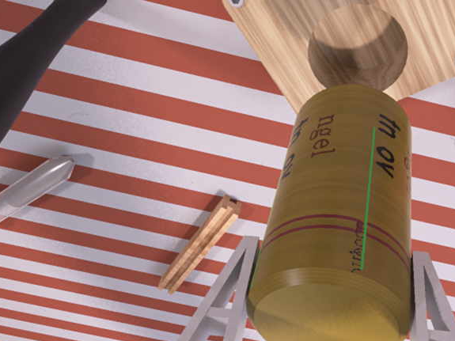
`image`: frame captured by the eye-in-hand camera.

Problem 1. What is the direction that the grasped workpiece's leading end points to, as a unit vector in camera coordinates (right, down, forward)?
[0.15, -0.73, 0.67]
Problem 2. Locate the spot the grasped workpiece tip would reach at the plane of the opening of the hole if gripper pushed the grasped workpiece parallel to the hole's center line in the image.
(358, 54)
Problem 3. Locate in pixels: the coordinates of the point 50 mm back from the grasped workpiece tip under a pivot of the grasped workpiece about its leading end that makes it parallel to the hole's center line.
(341, 274)
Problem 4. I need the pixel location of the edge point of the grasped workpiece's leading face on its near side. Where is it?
(355, 87)
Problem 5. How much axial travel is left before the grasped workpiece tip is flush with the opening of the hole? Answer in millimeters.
43.5 mm
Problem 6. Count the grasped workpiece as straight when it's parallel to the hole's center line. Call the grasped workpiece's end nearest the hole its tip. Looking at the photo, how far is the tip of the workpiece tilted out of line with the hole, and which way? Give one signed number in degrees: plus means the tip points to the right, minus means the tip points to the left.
2.1°
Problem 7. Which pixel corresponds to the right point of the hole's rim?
(407, 56)
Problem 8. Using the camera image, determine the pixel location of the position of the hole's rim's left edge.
(307, 52)
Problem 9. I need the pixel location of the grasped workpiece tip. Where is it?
(352, 132)
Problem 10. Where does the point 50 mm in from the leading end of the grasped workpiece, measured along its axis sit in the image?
(332, 274)
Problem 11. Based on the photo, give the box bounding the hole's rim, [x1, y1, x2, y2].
[308, 4, 407, 97]
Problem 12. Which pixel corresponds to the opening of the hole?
(357, 54)
